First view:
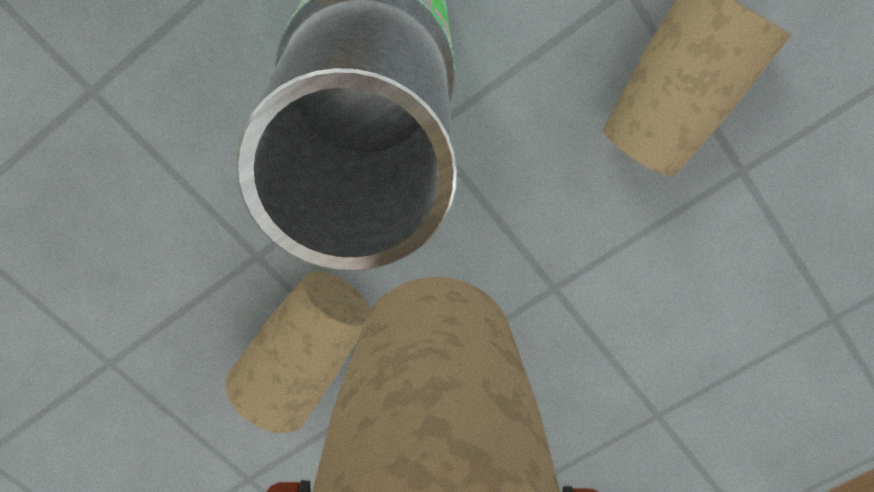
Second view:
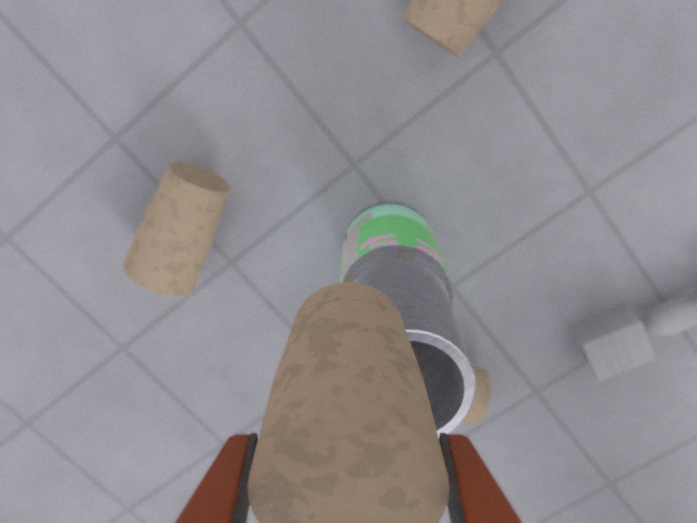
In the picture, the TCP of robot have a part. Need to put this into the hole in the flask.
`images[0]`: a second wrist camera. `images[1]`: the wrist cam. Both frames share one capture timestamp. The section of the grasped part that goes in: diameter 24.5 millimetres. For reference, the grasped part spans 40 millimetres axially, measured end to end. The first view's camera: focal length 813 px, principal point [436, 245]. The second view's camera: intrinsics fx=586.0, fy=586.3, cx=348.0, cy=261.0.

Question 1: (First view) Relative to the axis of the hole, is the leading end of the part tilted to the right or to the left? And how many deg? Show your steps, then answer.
Leading end at [436, 344]
20 mm back along its center line: [436, 436]
If it were straight, that would be at [439, 445]
The difference has a component of 4.4 px to the left
At about 8.67 px/mm, that's 4.4 / 8.67 = 0.5 mm
Its tail end leans asin(0.5 / 20) = 1° that way, so its leading end points to the right
=> Right, 1°
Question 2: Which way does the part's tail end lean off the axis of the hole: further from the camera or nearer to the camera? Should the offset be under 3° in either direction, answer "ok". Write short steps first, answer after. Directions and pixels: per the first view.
If it were straight, the part would be seen about 36° from end-on
It's seen about 32° from end-on
Its tail end leans 36 - 32 = 4° nearer to the camera, so its leading end points further from the camera
=> Nearer
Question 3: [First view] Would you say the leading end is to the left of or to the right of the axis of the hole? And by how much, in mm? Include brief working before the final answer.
Leading end at [436, 344], hole at [346, 177]
Gap along the axis ≈ 10.2 mm
Pushed straight in, it lands at [434, 303]
Its miss has a component of 94.8 px to the right
Scale that way ≈ 7.06 px/mm
Offset = 94.8 / 7.06 = 13.4 mm
=> Right, 13.4 mm
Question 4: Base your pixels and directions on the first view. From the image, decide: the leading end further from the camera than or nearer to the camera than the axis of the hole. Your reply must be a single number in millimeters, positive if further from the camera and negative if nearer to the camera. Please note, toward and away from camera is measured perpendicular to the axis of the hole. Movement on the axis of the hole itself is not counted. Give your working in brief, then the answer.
The first view: leading end at [436, 344], hole at [346, 177]
The second view: leading end at [348, 330], hole at [406, 391]
Let g be the gap along the axis, d the offset away from the first view's camera, and s the offset to the right in the first view
s ≈ 13.4 mm
In the first view it looks 20.0 mm out along the axis: 0.41 g + 0.9 d - 0.13 s = 20.0
In the second view it looks -12.3 mm out along the axis: 0.56 g - 0.82 d - 0.15 s = -12.3
Solving: g = 10.2 mm, d = 19.5 mm
=> 19.5
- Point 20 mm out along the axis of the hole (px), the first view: [333, 248]
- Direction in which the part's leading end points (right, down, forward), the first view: [0.00, -0.42, 0.91]
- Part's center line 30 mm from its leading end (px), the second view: [348, 441]
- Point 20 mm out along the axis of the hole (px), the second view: [414, 452]
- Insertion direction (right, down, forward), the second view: [0.02, -0.36, 0.93]
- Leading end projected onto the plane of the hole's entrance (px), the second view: [349, 307]
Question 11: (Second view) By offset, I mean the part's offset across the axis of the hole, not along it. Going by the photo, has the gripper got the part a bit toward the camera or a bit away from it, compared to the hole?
A bit toward the camera, 20.9 mm.
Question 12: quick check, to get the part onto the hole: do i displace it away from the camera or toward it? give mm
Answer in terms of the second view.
away from the camera, 20.9 mm
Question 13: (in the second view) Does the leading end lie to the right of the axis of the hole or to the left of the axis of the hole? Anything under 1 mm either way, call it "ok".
Left
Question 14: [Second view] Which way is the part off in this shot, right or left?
It's off to the left.
